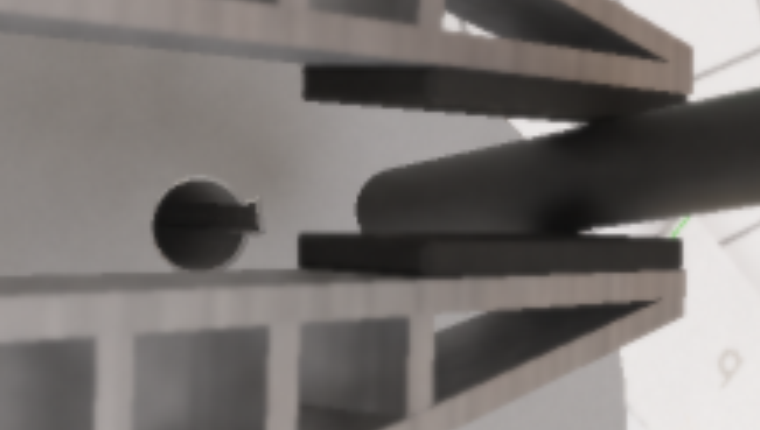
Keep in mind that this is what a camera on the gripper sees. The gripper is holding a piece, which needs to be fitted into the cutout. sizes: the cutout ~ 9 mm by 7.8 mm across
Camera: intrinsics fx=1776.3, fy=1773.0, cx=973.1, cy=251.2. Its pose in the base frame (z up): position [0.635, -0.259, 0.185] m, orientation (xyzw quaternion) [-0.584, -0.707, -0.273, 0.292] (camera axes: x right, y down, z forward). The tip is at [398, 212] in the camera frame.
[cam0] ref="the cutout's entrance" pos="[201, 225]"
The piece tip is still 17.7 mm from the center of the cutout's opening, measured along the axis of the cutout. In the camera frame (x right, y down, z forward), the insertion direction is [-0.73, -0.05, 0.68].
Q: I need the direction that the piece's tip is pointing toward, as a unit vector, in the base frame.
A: [0.10, 0.09, -0.99]
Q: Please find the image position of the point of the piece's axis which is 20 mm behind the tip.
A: [520, 190]
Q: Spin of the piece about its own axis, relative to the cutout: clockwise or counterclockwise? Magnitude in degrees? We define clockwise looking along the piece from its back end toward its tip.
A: 10 deg clockwise
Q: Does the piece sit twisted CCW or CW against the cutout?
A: It sits twisted 10° CW.
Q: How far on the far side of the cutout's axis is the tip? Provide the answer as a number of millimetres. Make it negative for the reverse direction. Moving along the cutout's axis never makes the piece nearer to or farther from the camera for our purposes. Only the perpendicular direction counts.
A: 8.3
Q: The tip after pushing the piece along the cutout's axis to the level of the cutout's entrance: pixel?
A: [296, 206]
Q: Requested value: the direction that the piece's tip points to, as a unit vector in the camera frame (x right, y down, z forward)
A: [-0.68, 0.06, 0.73]
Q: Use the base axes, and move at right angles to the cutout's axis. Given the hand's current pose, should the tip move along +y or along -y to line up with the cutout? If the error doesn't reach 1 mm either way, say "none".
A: -y
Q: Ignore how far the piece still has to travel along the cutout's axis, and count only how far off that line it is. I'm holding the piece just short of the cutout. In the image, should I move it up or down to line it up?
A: down
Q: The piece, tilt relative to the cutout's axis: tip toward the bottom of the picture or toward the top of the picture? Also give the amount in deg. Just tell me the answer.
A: 6 deg down
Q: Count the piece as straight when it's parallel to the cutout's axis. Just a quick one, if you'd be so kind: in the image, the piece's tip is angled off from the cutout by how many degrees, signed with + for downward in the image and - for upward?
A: +6°
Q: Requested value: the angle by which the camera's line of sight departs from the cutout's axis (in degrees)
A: 24
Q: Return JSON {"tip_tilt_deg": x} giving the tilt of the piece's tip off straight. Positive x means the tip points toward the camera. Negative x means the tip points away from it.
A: {"tip_tilt_deg": -4}
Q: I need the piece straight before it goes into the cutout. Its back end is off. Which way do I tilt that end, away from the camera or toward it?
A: Away from the camera.
